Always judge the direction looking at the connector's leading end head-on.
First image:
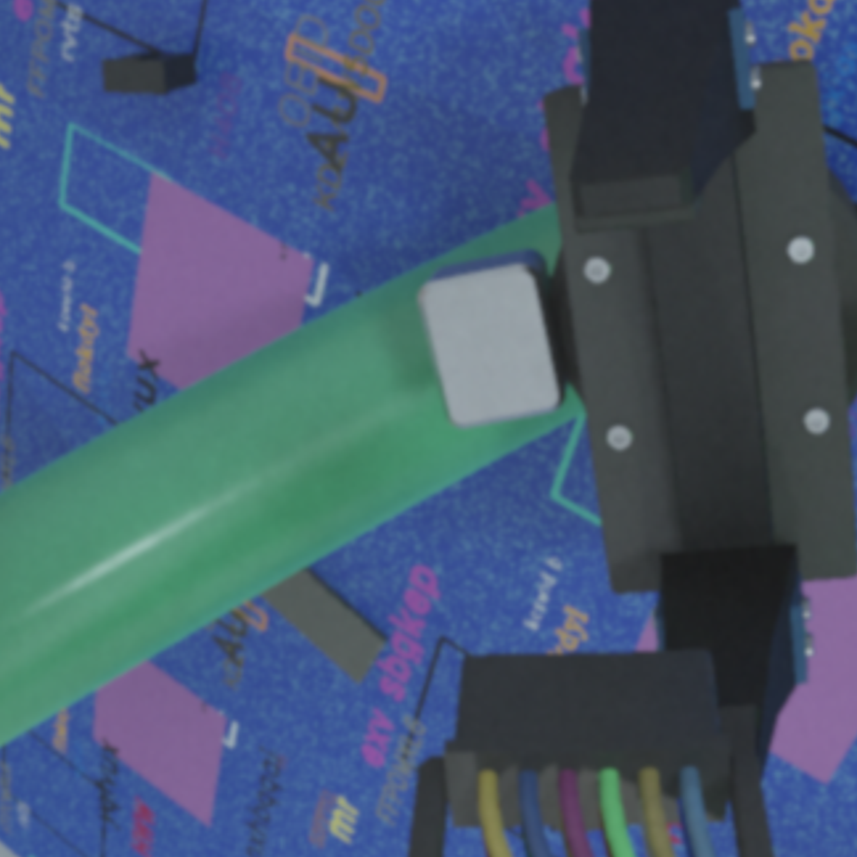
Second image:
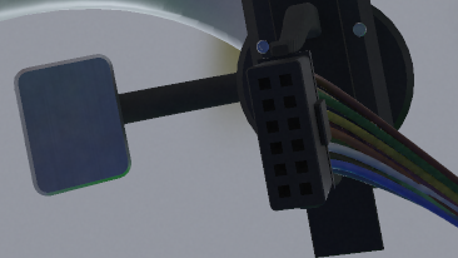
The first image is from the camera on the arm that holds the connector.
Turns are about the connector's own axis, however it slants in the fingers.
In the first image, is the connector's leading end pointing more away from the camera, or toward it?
away
